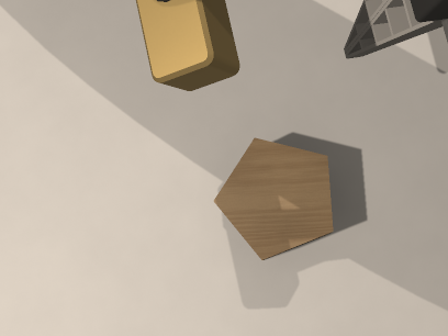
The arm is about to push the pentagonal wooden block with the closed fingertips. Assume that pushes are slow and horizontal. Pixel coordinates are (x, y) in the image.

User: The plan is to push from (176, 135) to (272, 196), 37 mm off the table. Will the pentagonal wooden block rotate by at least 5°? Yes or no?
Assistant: No
